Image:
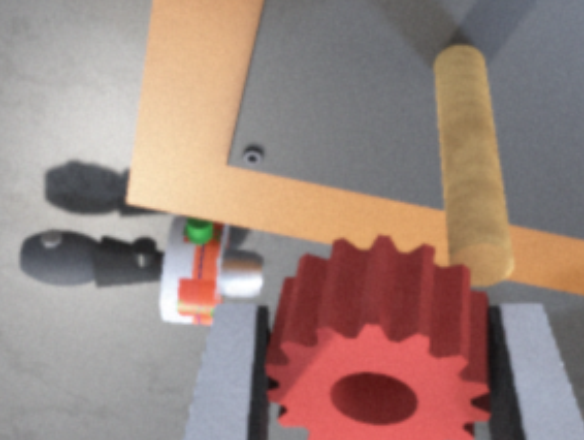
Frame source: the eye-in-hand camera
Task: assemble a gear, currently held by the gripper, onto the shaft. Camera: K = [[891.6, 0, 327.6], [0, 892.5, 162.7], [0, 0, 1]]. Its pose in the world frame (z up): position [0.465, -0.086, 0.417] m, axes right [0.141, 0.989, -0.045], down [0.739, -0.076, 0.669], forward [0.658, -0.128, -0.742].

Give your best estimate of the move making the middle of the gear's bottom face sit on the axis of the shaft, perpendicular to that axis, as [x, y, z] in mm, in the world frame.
[-2.5, 16.1, 0.0]

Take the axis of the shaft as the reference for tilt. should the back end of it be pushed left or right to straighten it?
right

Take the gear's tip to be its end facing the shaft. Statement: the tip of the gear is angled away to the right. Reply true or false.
true

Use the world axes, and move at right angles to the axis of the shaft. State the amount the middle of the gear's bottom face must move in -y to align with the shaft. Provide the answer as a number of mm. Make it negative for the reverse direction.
-16.1

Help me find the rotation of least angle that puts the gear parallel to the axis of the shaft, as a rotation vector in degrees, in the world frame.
[-5, 2, 0]

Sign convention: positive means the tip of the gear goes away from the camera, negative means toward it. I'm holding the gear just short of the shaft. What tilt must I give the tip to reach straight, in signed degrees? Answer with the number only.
-2

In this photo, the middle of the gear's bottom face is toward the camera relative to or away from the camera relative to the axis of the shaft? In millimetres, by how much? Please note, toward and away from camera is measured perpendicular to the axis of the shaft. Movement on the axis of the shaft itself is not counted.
2.9 mm away
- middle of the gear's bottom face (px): (384, 309)
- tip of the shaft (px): (481, 265)
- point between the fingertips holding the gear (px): (376, 335)
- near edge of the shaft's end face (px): (481, 243)
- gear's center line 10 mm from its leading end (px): (378, 360)
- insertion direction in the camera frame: [0.04, -0.67, 0.74]
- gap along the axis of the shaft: 5.9 mm
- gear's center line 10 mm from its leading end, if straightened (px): (384, 361)
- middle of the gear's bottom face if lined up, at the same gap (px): (484, 294)
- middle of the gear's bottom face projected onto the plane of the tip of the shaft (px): (384, 281)
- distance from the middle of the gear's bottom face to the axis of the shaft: 16.2 mm
